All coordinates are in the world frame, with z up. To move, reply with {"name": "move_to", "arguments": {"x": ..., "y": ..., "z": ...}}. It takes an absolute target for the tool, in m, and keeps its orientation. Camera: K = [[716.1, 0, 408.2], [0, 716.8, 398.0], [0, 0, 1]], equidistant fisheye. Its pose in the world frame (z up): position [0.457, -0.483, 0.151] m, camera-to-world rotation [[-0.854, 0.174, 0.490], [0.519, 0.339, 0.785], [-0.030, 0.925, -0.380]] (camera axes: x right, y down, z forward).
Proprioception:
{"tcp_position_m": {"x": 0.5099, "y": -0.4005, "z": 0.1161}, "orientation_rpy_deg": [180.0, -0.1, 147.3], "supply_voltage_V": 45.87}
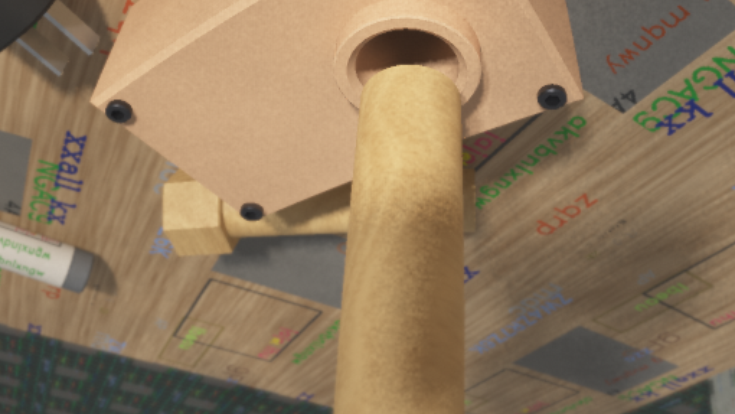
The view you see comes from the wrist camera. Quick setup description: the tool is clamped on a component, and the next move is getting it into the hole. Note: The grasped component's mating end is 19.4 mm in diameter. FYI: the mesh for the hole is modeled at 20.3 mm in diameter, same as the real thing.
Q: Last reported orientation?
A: [180.0, -0.1, 147.3]
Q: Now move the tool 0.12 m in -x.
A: {"name": "move_to", "arguments": {"x": 0.3899, "y": -0.4005, "z": 0.1161}}
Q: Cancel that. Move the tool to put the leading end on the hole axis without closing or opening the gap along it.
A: {"name": "move_to", "arguments": {"x": 0.5090, "y": -0.4036, "z": 0.1161}}
